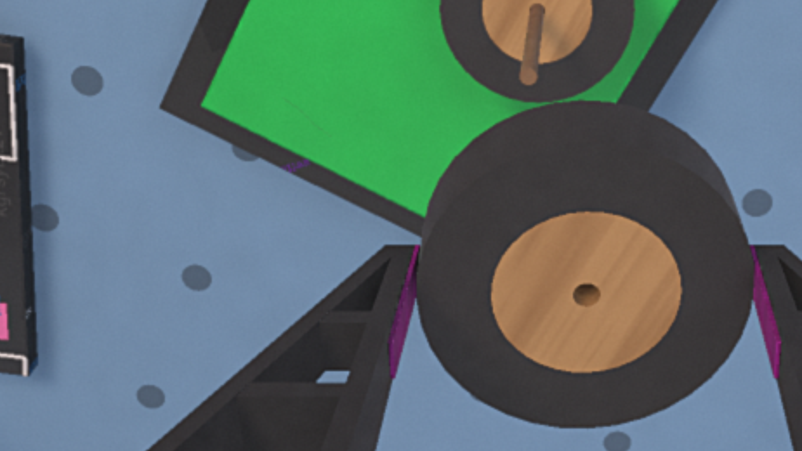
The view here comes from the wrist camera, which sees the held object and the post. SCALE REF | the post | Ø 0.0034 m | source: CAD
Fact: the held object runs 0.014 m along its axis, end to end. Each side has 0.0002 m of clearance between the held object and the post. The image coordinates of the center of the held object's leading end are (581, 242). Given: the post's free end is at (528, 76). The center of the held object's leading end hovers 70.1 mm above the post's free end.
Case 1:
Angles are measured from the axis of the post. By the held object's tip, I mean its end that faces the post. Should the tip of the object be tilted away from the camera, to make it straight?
Yes
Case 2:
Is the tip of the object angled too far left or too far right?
Too far left
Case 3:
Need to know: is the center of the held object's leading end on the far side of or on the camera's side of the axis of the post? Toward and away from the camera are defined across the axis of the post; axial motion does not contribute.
Far side
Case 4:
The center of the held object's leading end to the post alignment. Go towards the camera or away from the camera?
Towards
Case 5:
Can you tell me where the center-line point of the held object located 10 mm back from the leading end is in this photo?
(584, 278)
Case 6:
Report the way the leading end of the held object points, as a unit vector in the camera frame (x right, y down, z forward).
[-0.06, -0.47, 0.88]
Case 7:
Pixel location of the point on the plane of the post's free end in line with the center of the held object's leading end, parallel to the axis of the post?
(582, 85)
